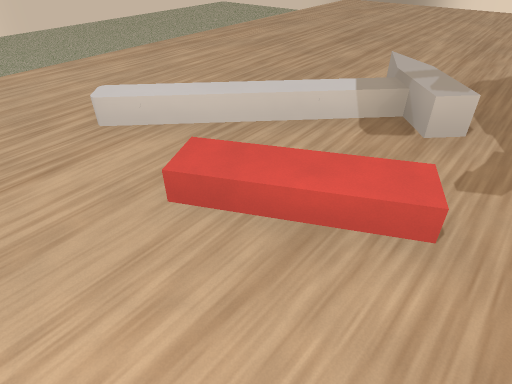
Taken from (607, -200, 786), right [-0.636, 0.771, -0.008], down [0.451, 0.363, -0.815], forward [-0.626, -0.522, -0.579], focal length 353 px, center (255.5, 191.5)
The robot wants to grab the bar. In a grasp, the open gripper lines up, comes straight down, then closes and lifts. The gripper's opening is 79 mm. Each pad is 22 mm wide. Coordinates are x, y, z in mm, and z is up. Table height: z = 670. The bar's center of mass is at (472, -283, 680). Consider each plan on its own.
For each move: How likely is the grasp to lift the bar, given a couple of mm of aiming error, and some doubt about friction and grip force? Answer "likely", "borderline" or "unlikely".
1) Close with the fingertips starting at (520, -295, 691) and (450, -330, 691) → borderline
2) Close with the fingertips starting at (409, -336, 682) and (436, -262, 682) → unlikely
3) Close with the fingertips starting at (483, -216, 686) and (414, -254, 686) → likely
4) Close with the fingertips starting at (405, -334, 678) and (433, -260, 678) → unlikely
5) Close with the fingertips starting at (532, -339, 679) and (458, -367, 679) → likely
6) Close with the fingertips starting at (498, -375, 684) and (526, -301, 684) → unlikely
